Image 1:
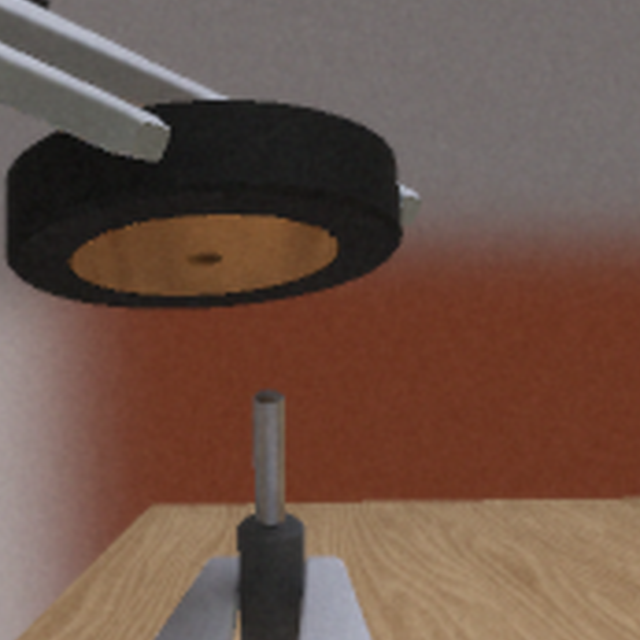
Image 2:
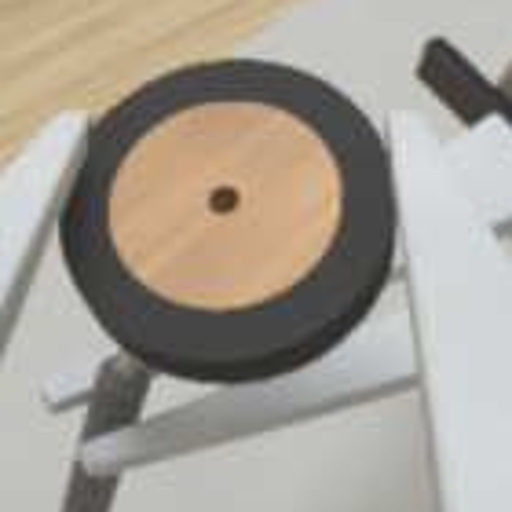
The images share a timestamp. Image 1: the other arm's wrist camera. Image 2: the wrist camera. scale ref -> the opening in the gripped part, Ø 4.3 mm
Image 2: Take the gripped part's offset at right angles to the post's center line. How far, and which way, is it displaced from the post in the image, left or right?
9 mm right
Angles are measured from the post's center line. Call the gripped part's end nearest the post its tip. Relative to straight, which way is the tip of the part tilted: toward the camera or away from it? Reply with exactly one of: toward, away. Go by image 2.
away
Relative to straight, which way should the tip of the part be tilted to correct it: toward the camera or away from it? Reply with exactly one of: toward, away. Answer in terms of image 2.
toward
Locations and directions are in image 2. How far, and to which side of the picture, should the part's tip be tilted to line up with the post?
17° to the left
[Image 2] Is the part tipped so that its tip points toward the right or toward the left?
Its tip points toward the right.
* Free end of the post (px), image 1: (268, 392)
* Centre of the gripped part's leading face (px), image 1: (204, 259)
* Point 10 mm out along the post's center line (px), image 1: (267, 313)
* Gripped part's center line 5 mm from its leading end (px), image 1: (202, 217)
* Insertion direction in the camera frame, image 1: [-0.01, 0.90, 0.43]
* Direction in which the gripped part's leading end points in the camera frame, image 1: [0.07, 0.99, -0.08]
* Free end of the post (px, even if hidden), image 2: (147, 298)
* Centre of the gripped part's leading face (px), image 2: (234, 233)
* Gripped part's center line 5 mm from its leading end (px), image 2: (228, 216)
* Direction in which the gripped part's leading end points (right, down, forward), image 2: [0.09, 0.55, 0.83]
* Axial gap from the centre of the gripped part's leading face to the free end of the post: 18 mm
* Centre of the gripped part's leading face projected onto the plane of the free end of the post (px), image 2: (203, 320)
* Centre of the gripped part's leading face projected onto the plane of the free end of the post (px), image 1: (208, 408)
